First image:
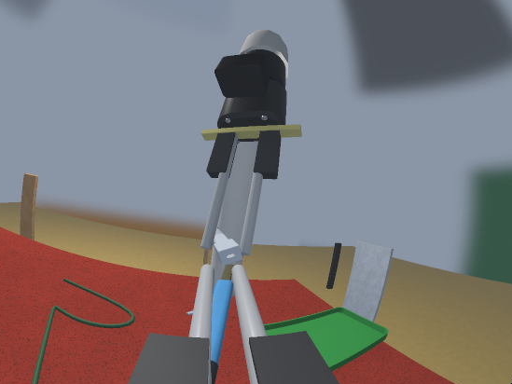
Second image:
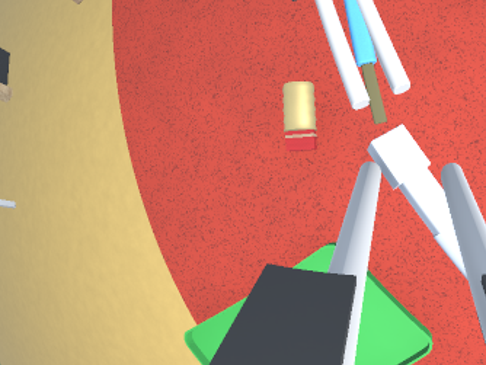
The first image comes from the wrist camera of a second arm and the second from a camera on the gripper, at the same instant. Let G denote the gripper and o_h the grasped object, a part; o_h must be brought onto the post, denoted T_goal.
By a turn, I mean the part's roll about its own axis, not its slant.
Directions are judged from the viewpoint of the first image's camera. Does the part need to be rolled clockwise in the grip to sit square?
yes
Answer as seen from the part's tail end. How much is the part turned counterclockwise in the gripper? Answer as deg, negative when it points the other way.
-16
